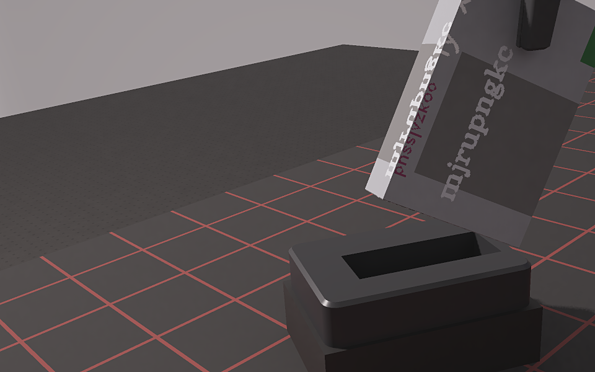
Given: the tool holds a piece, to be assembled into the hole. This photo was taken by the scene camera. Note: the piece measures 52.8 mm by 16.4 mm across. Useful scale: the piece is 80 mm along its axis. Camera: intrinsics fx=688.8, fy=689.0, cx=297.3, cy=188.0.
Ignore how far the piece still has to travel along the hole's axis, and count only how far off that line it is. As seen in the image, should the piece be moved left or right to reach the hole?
Left
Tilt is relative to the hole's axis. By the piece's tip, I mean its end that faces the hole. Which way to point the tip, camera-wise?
Away from the camera.
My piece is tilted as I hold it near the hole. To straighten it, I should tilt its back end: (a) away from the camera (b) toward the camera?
b
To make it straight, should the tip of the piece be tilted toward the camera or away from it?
The tip should be tilted 19° away from the camera.
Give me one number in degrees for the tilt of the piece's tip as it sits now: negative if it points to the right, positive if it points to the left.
+22°
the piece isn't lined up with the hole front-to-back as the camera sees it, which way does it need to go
back, away from the camera
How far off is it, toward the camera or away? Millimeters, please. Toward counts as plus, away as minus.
+24.6 mm
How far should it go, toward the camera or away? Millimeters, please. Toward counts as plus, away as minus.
-24.6 mm
